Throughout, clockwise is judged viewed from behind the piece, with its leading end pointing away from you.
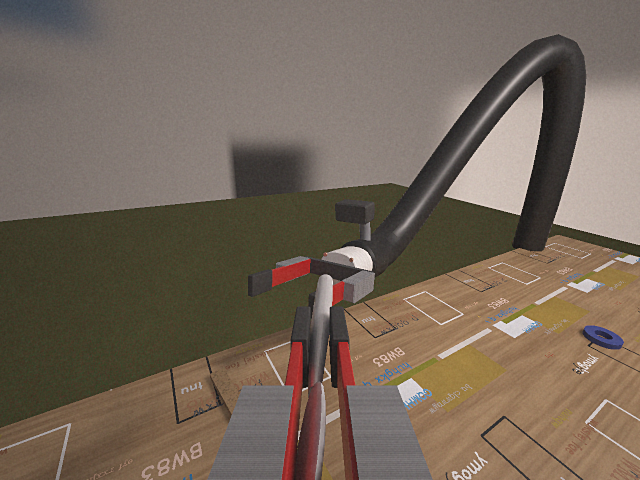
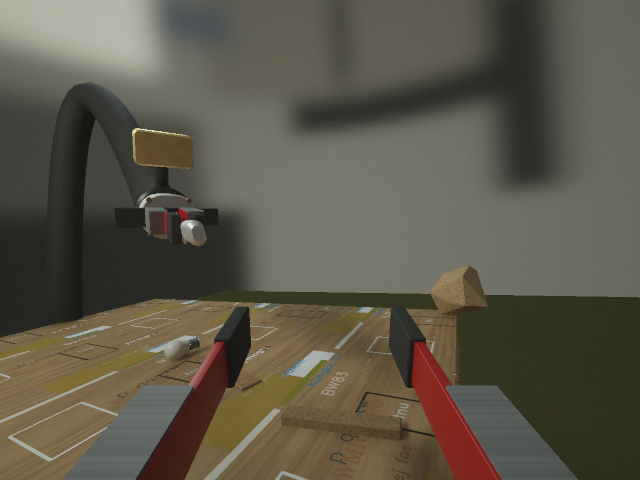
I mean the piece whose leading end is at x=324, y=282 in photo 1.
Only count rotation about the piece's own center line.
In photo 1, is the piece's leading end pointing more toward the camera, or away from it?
Away
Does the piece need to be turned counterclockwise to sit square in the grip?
Yes
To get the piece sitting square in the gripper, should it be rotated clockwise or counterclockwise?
Counterclockwise
